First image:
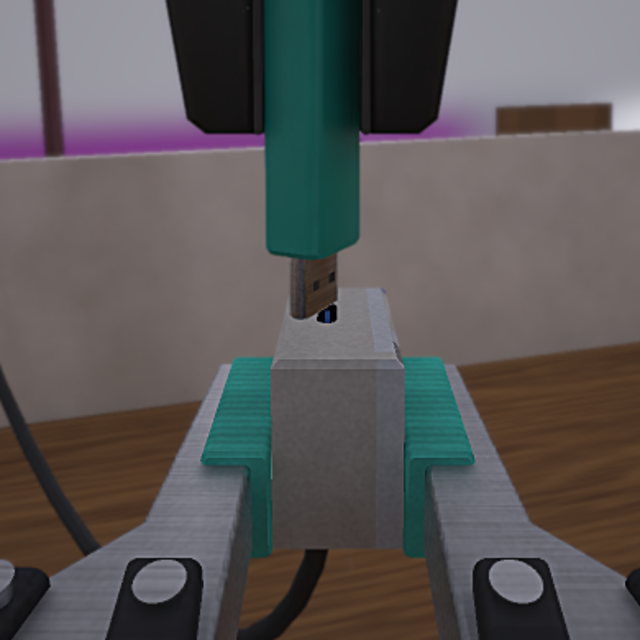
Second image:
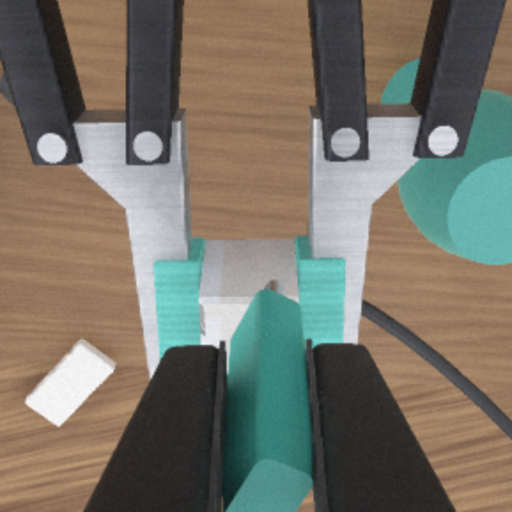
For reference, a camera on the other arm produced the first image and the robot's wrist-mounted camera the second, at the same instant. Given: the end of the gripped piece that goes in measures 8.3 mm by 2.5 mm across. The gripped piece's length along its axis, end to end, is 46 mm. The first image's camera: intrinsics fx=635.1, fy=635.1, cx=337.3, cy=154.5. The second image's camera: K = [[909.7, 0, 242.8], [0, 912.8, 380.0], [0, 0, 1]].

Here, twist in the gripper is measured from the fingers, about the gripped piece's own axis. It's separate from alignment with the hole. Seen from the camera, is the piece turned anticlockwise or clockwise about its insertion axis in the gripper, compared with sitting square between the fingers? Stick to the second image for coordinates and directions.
Clockwise

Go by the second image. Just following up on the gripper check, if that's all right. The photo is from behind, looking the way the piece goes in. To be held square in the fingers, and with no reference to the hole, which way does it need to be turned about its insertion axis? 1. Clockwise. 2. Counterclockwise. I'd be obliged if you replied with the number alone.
2

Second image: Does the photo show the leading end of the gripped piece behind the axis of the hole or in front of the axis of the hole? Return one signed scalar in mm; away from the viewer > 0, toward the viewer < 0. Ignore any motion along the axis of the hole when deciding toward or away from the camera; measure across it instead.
-20.7

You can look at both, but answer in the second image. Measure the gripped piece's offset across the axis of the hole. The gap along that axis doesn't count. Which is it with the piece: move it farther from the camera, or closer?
Move it farther from the camera, 20.7 mm.

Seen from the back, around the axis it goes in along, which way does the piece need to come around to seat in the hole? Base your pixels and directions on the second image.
Counterclockwise

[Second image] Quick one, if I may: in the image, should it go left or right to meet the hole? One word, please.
left

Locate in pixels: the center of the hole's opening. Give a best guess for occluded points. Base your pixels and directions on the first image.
[327, 312]

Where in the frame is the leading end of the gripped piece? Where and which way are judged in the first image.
[314, 308]

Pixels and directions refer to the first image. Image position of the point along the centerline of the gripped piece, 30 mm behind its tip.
[313, 38]

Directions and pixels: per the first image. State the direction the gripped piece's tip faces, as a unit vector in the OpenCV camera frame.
[0.00, 1.00, 0.09]

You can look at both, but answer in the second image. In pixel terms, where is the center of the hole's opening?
[259, 392]

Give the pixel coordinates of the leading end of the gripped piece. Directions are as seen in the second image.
[265, 302]

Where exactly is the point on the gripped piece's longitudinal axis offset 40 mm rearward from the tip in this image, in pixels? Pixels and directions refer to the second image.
[266, 467]

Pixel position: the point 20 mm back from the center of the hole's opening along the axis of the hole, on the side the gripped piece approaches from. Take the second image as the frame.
[259, 464]

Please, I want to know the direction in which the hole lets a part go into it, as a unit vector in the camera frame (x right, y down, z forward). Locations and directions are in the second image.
[0.02, -0.53, 0.85]

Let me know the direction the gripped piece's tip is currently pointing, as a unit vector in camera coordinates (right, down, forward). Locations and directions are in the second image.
[0.02, -0.53, 0.85]

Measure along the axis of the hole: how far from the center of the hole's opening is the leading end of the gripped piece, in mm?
7.6 mm

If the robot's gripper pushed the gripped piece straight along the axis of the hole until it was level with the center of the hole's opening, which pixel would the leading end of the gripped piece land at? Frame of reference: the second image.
[264, 280]

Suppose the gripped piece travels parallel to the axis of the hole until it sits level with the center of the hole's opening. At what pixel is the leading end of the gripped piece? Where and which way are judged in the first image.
[314, 373]

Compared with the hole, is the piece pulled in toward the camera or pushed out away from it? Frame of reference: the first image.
Pulled in

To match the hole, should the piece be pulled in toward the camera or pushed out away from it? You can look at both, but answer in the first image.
Pushed out
